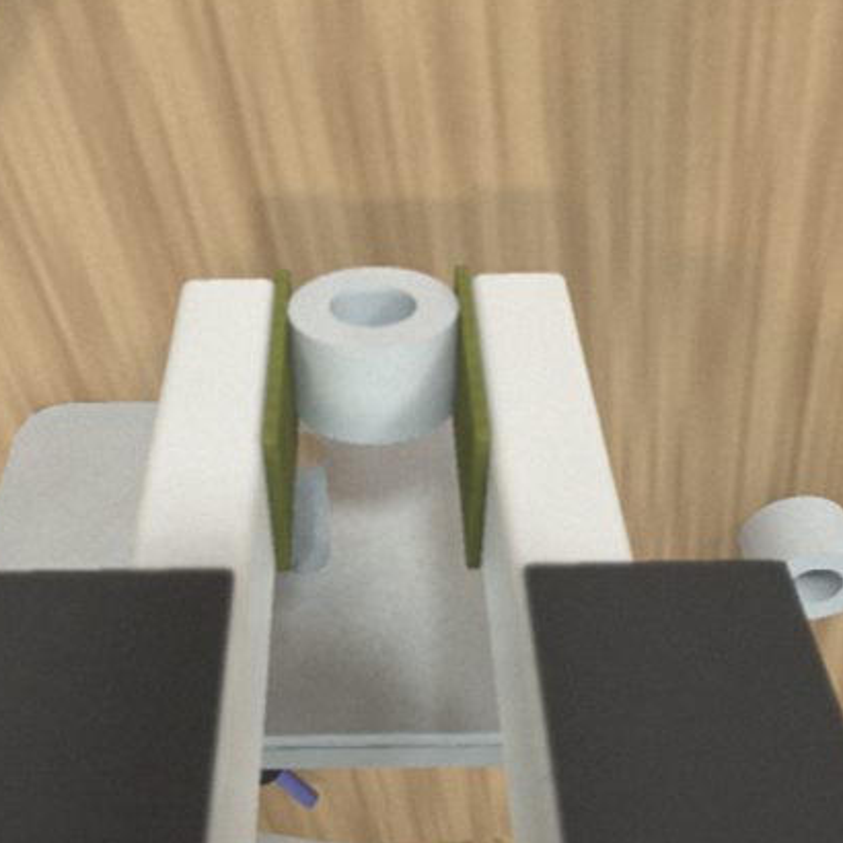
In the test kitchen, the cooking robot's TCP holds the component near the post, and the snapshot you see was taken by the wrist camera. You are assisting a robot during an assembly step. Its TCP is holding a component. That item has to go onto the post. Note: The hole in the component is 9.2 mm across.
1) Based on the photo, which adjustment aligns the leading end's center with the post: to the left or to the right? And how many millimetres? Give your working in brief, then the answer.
Leading end at [375, 398], post at [296, 452]
Gap along the axis ≈ 12.6 mm
Pushed straight on, it lands at [376, 476]
Its miss has a component of 78.4 px to the right
Scale that way ≈ 8.44 px/mm
Offset = 78.4 / 8.44 = 9.3 mm
Final answer: 9.3 mm left
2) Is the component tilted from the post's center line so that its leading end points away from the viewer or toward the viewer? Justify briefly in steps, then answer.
Leading end at [375, 398]
10 mm back along its center line: [373, 319]
If it were straight, that would be at [373, 329]
The difference has a component of 10.7 px away from the viewer
At about 6.13 px/mm, that's 10.7 / 6.13 = 1.7 mm
Its rear end leans asin(1.7 / 10) = 10° that way, so its leading end points toward the viewer
Final answer: toward
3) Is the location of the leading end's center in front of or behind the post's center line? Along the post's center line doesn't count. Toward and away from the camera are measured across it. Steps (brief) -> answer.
Leading end at [375, 398], post at [296, 452]
Gap along the axis ≈ 12.6 mm
Pushed straight on, it lands at [376, 476]
Its miss has a component of 29.4 px toward the viewer
Scale that way ≈ 6.22 px/mm
Offset = 29.4 / 6.22 = 4.7 mm
Final answer: in front
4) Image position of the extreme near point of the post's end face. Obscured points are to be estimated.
[297, 472]
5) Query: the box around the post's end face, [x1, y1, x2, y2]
[269, 432, 324, 472]
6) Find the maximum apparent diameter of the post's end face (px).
56
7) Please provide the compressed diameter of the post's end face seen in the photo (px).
40
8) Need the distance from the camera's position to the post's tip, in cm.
13.3 cm
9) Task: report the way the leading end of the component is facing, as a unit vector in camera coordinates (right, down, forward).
[0.03, 0.87, 0.49]
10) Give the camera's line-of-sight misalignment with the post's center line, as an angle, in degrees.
44
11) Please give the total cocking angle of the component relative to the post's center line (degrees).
10
